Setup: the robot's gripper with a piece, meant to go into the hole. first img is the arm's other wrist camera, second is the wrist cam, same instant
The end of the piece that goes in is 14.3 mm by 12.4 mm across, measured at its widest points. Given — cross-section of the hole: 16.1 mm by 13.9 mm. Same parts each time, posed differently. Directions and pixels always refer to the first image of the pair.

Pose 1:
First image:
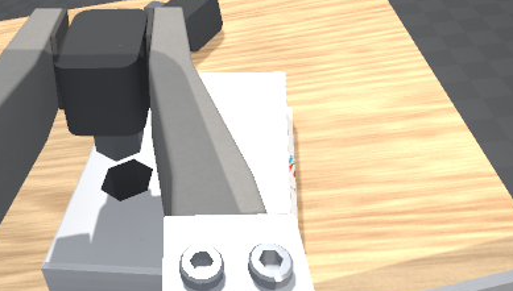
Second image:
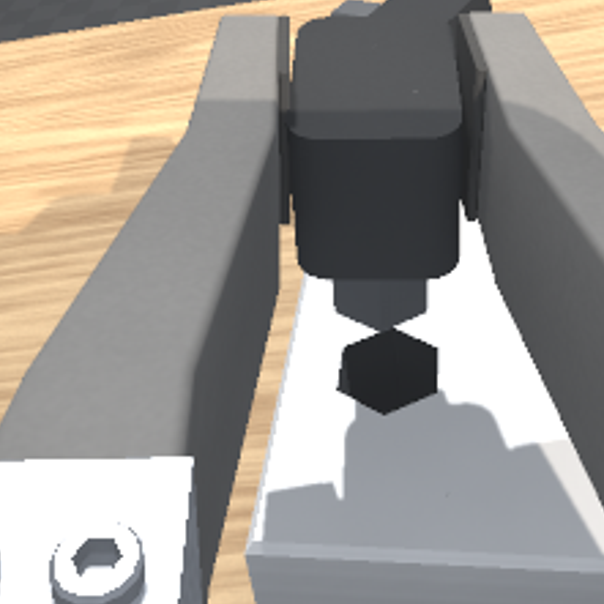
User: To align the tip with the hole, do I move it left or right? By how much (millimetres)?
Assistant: left, 0.6 mm
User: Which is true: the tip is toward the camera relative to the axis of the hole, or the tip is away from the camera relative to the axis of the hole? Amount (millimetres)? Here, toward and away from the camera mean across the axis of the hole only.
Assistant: away, 1.5 mm
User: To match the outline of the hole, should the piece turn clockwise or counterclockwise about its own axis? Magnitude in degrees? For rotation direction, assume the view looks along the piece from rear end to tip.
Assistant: clockwise, 5°
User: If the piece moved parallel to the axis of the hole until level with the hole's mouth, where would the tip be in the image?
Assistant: [128, 174]

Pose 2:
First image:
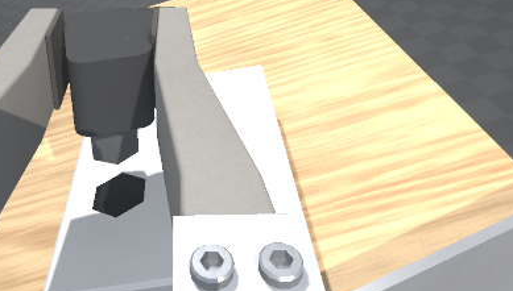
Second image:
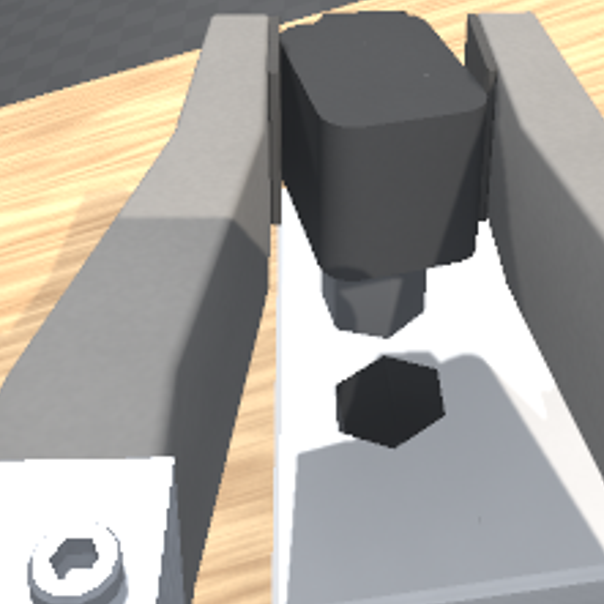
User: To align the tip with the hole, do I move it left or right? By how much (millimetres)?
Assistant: left, 2.4 mm
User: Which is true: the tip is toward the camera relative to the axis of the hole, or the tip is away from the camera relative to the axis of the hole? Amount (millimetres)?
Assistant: away, 8.0 mm
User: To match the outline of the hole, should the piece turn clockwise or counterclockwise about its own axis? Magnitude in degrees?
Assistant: clockwise, 14°
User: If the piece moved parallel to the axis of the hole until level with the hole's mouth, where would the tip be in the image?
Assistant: [121, 171]

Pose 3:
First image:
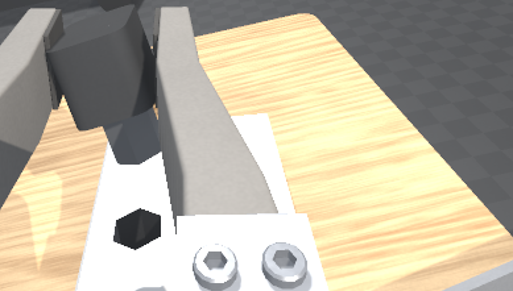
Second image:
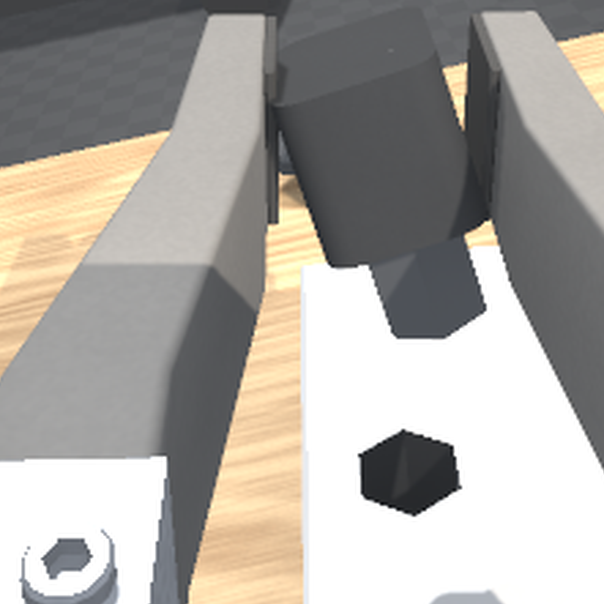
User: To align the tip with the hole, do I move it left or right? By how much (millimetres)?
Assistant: left, 4.7 mm
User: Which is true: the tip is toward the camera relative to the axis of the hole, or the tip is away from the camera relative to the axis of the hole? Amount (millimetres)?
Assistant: toward, 5.1 mm
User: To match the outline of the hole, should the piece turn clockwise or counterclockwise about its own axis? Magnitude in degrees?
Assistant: 0°
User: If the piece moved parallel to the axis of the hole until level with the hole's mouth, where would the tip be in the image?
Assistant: [156, 237]

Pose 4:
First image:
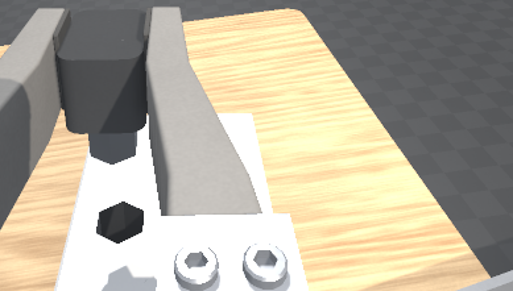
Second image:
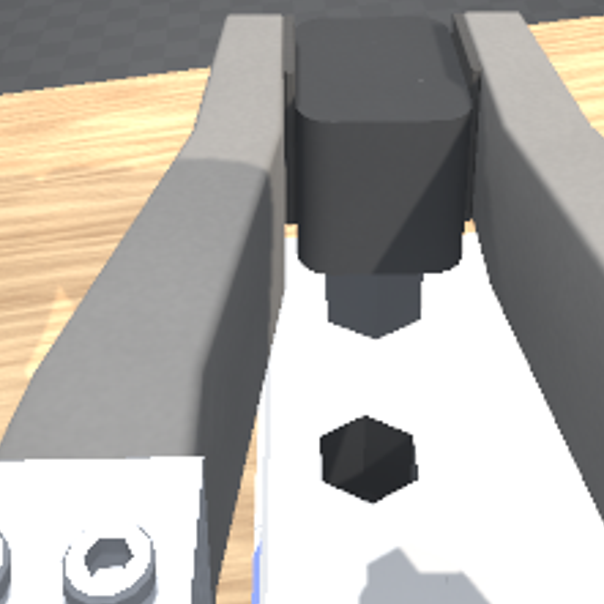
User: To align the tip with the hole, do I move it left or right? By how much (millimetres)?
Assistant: 0.0 mm
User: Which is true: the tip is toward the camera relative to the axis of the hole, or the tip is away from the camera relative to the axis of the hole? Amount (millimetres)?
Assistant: 0.0 mm
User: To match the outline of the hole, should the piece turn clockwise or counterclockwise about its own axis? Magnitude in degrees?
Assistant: 0°
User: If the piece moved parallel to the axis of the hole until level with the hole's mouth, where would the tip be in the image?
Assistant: [120, 221]

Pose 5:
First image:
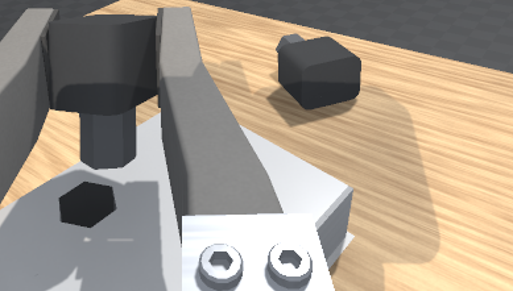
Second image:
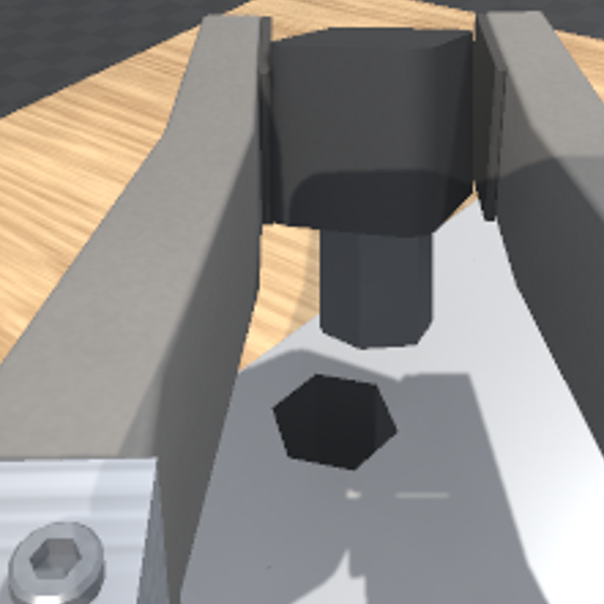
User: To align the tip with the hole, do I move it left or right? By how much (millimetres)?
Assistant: left, 6.3 mm
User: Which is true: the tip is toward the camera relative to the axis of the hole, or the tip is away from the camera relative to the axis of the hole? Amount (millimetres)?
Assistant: away, 3.3 mm
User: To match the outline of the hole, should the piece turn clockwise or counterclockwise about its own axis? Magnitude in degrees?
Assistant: clockwise, 23°
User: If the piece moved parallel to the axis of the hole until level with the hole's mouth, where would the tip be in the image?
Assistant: [111, 189]

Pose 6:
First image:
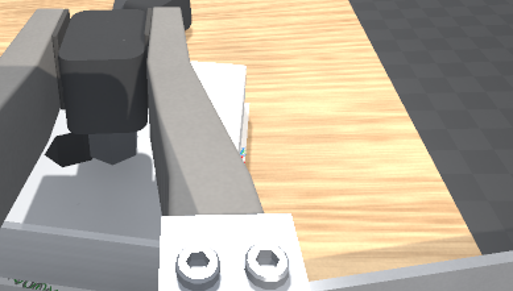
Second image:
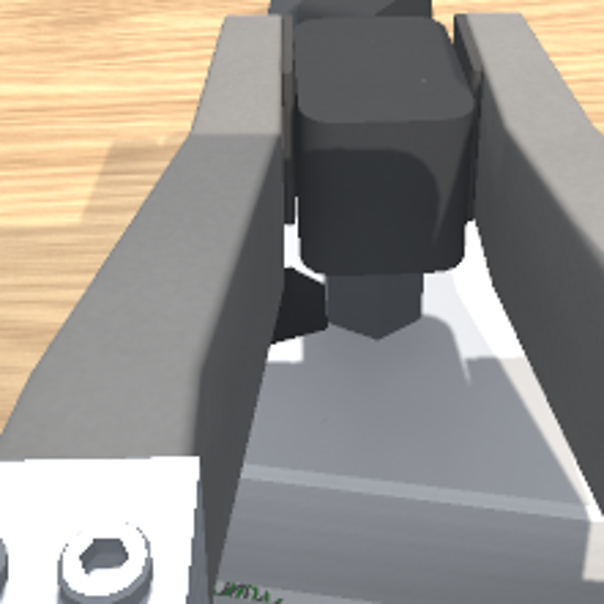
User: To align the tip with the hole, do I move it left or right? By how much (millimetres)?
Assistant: left, 11.4 mm
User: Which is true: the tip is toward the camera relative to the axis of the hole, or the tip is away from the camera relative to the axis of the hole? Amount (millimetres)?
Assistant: toward, 5.4 mm
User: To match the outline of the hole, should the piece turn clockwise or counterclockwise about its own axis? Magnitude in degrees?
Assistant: clockwise, 12°
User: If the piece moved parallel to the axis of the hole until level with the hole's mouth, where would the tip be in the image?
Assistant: [115, 153]
